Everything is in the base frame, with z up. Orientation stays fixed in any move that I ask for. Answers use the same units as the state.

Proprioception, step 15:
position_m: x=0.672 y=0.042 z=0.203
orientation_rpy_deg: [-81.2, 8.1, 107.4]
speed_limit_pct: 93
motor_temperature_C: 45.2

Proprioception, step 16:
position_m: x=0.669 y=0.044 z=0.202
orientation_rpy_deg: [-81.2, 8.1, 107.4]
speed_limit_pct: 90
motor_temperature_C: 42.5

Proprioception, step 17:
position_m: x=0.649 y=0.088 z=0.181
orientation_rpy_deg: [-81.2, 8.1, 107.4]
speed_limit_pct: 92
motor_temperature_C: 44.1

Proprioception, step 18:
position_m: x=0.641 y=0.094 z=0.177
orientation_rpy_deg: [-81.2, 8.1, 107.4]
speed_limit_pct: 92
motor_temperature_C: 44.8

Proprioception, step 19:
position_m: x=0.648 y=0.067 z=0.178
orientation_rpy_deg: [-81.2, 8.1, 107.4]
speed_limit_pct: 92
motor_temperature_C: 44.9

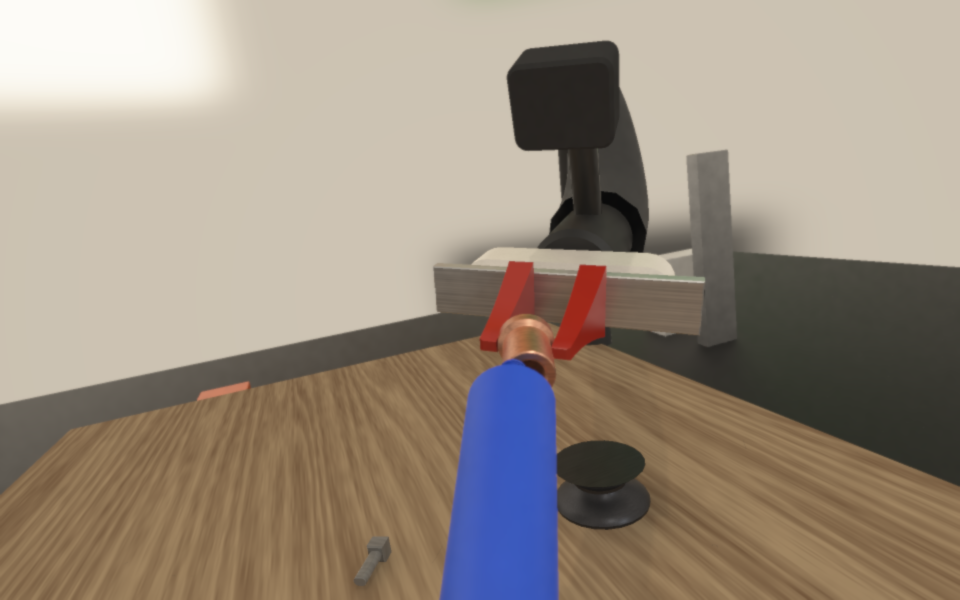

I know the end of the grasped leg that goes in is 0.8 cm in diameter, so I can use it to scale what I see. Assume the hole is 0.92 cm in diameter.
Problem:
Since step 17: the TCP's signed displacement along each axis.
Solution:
x=-0.001 y=-0.021 z=-0.003
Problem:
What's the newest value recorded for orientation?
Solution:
[-81.2, 8.1, 107.4]
